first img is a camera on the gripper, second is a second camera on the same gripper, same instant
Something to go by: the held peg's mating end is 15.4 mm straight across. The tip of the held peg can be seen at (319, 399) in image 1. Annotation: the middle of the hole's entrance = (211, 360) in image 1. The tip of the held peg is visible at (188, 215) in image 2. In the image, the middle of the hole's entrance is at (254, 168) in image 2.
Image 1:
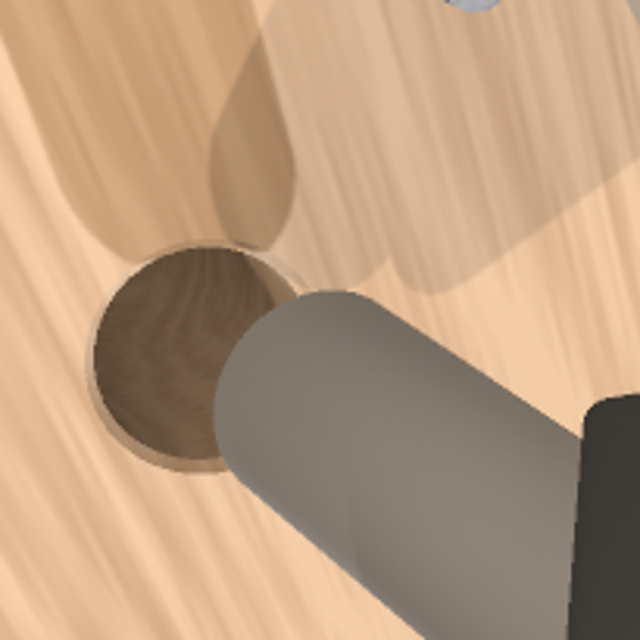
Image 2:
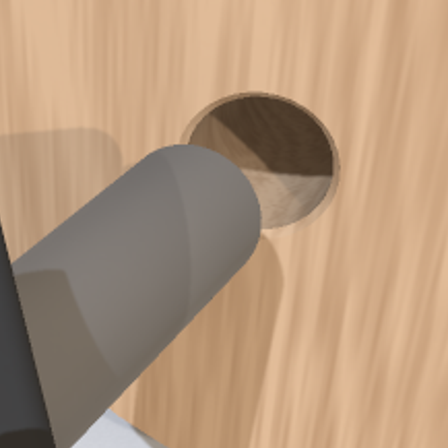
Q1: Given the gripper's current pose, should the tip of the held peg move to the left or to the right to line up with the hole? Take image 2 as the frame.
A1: right

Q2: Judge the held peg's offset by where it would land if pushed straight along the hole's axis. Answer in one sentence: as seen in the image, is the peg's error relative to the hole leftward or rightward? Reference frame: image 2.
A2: Its error is leftward.

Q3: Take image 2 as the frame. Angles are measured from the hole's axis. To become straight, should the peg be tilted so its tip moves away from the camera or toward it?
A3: It should be tilted so its tip moves toward the camera.

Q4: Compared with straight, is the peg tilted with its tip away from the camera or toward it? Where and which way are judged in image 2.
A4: It's tilted with its tip away from the camera.

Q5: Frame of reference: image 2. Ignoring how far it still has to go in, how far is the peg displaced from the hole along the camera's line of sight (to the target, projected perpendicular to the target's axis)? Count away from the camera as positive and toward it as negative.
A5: +1.5 mm

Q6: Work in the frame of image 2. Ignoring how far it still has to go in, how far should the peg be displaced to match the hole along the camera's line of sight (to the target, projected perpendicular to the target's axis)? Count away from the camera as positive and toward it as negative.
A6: -1.5 mm

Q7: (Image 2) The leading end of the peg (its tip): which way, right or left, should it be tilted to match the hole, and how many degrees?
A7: Left, 8°

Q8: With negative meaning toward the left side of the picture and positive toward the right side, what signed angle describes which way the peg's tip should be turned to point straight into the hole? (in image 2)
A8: -8°
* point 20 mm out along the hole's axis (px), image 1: (323, 472)
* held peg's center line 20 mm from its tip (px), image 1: (490, 529)
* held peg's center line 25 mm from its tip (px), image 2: (70, 324)
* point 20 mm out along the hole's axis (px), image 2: (194, 263)
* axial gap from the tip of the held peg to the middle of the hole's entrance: 11.4 mm
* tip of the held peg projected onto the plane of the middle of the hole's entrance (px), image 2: (222, 164)
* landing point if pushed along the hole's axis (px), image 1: (255, 341)

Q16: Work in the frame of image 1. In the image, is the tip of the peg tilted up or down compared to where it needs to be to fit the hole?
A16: up

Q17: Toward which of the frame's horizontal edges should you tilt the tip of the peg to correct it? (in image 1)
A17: Toward the bottom edge

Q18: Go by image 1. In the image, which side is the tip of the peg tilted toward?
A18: Left

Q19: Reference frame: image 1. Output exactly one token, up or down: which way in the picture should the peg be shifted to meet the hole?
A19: down

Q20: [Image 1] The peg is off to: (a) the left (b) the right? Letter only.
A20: b

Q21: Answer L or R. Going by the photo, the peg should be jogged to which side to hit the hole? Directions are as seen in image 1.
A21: L
